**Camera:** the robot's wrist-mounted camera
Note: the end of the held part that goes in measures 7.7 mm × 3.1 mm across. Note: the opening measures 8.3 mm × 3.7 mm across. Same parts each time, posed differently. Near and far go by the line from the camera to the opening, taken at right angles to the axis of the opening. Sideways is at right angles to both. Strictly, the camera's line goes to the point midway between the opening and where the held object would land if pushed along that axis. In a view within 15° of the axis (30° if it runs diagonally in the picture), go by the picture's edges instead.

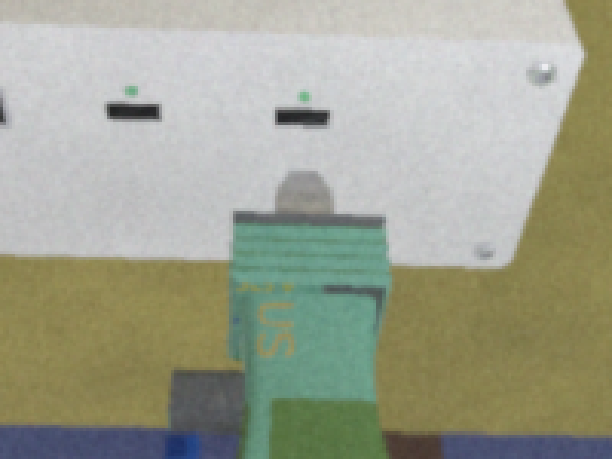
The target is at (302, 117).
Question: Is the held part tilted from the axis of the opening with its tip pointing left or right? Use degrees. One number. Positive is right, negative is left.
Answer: 0
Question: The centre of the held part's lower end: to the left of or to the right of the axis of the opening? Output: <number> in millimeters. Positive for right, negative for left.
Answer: -0.1
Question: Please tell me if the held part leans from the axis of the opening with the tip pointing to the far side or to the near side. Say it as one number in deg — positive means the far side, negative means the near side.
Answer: 0
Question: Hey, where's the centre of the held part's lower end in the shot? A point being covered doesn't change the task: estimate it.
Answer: (303, 174)

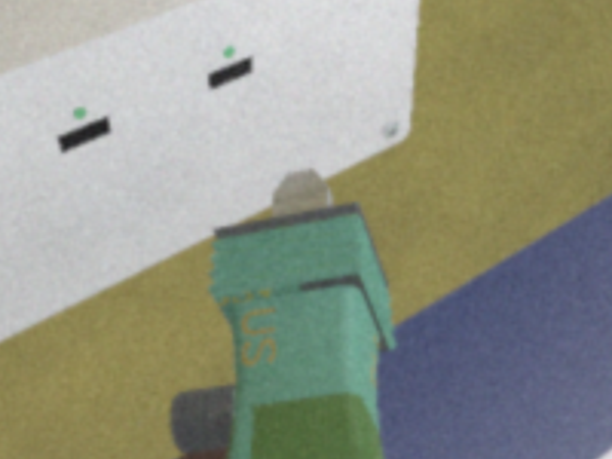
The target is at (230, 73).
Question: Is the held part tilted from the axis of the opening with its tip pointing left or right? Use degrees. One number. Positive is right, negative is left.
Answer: 29
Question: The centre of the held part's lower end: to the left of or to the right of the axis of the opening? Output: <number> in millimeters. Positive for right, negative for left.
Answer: -2.1
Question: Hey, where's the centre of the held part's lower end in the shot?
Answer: (301, 174)

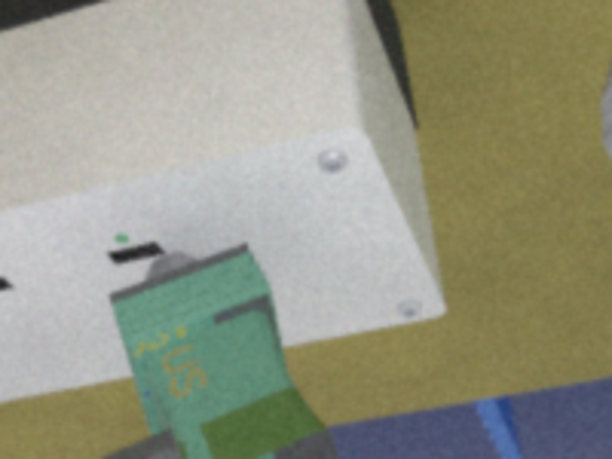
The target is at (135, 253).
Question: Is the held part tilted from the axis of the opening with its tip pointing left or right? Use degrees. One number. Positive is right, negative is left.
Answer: -16
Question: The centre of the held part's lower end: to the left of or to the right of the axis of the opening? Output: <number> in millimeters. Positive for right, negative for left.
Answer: 4.6
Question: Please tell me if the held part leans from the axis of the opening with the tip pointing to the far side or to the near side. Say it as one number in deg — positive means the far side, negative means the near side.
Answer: 24
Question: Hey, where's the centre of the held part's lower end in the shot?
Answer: (166, 259)

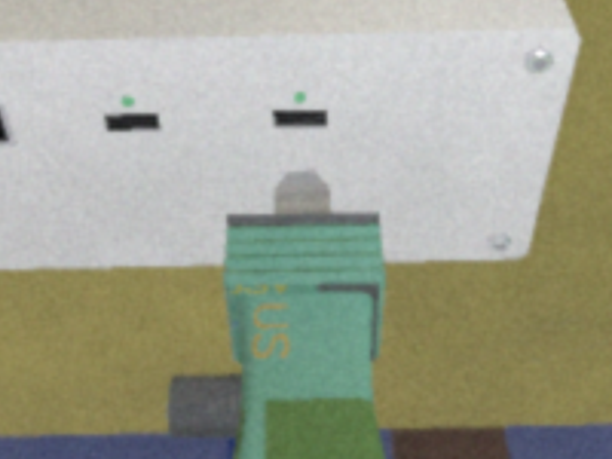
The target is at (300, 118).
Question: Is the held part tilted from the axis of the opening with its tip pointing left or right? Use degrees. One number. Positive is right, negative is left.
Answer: 0
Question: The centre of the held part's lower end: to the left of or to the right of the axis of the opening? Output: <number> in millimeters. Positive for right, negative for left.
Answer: 0.0
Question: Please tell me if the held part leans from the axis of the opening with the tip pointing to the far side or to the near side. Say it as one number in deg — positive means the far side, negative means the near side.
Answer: 0
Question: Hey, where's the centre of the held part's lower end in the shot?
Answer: (301, 174)

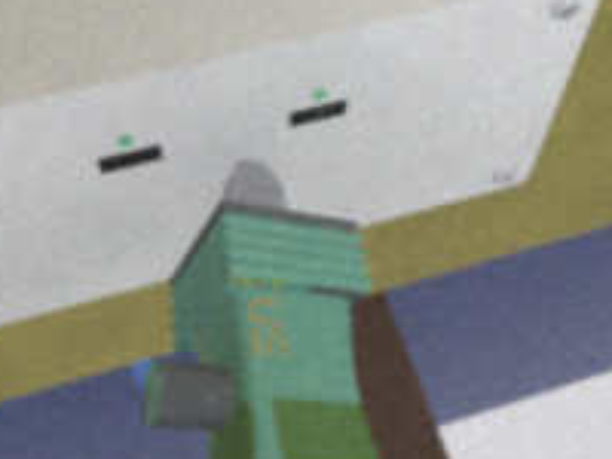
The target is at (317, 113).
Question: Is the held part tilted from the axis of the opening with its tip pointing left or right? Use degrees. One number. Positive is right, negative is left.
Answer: 7
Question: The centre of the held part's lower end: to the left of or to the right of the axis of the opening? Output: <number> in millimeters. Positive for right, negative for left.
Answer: -11.1
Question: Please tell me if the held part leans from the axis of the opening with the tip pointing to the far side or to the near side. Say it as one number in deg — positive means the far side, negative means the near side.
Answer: 8
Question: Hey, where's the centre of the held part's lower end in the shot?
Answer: (249, 164)

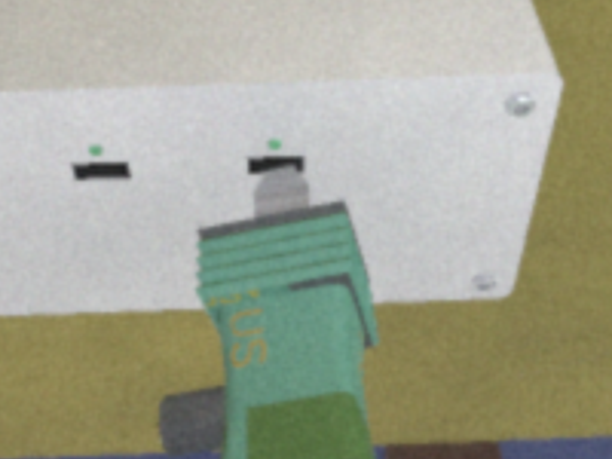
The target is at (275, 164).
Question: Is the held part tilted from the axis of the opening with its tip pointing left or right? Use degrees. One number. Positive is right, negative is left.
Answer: -2
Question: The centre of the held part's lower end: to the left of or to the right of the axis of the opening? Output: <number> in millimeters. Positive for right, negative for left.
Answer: 0.7
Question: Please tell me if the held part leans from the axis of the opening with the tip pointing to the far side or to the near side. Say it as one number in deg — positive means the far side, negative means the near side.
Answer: -1
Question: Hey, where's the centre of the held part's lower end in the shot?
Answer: (281, 171)

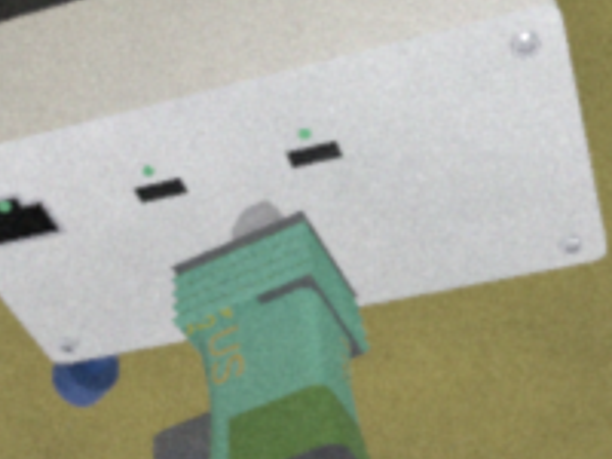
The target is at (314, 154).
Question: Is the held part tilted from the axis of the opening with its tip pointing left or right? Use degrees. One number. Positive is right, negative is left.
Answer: -8
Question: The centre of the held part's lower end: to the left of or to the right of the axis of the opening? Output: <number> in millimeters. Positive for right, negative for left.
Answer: -8.3
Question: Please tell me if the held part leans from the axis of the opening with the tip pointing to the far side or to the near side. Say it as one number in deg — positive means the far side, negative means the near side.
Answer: 3
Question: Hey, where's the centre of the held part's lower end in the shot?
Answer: (257, 207)

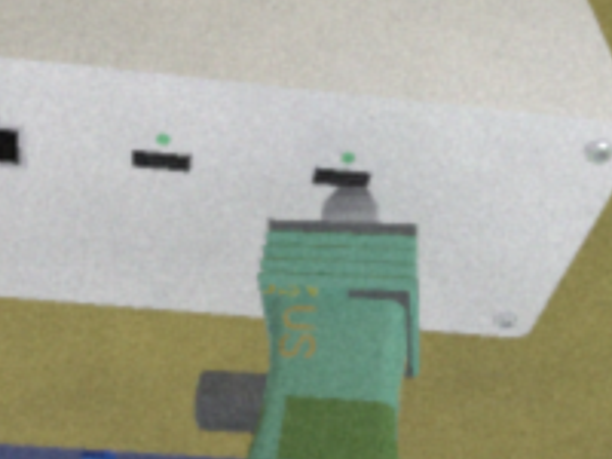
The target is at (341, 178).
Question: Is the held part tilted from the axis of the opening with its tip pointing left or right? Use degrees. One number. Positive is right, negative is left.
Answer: 7
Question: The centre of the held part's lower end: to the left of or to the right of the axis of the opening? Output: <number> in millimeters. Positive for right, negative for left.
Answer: 1.5
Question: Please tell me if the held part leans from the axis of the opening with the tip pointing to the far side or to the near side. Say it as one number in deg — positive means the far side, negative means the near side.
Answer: 5
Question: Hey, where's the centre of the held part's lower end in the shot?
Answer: (352, 190)
